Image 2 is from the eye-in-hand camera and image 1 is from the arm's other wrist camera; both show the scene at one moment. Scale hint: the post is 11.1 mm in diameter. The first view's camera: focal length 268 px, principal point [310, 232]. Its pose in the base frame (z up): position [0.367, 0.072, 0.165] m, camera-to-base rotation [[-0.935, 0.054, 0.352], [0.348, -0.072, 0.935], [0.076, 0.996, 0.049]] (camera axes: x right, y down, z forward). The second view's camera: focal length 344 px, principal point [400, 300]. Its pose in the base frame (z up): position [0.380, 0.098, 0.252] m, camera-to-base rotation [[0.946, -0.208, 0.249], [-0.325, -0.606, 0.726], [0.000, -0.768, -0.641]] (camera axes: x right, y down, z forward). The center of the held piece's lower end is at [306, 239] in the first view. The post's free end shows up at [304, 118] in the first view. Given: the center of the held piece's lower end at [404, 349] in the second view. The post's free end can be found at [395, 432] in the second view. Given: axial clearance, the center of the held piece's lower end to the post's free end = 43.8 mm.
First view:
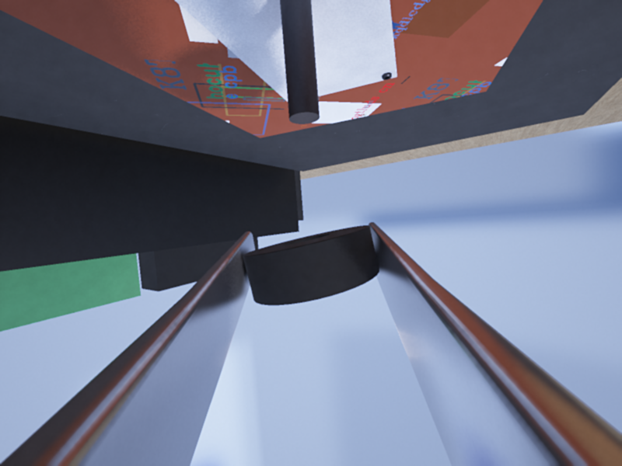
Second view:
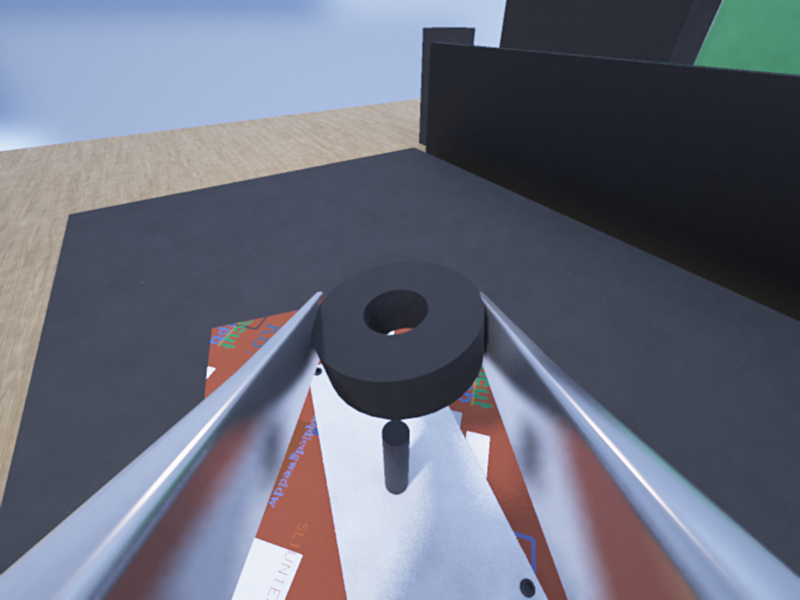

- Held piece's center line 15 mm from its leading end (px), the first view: [315, 277]
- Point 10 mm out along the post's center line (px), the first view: [306, 146]
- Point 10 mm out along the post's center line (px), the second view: [395, 418]
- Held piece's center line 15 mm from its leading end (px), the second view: [396, 314]
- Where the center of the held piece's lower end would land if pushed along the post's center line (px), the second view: [403, 425]
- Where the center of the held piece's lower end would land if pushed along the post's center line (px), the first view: [297, 122]

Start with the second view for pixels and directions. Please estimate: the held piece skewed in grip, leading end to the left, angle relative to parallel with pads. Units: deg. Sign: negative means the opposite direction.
-9

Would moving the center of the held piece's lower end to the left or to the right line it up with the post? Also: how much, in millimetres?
Left, 3 mm

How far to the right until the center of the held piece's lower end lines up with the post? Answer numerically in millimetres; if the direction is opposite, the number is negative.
-3

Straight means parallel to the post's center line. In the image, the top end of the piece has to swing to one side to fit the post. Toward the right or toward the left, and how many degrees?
Toward the right, 9°

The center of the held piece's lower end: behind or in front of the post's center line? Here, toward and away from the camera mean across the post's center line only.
Behind

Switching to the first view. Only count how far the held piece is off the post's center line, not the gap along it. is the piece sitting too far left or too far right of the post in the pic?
too far left

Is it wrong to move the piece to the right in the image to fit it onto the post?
No
